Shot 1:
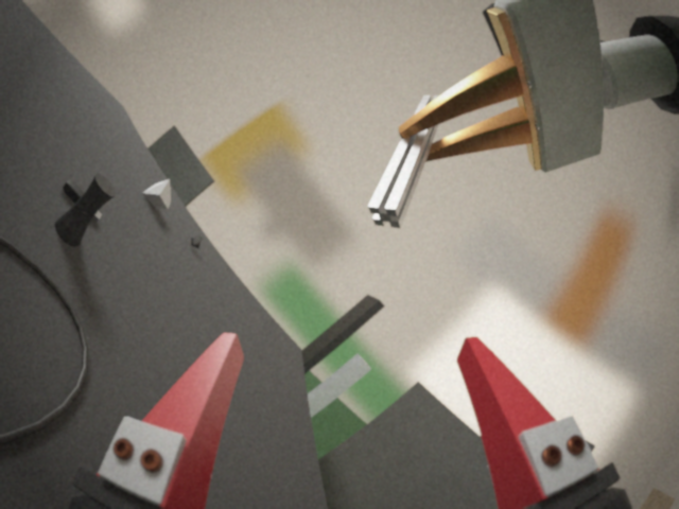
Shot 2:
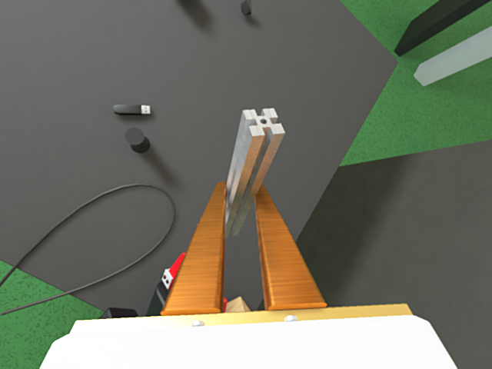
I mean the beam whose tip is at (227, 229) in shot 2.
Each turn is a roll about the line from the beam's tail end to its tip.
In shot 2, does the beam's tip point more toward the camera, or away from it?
away

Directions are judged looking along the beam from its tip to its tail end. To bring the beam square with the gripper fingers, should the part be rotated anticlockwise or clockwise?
anticlockwise

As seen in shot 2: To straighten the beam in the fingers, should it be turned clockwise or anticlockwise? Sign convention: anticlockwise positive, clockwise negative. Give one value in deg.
-13.4

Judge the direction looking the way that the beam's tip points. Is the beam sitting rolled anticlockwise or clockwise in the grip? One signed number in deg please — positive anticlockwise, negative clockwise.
13.4

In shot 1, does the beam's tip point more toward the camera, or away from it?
toward

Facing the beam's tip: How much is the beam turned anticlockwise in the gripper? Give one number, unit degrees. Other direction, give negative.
-13.4
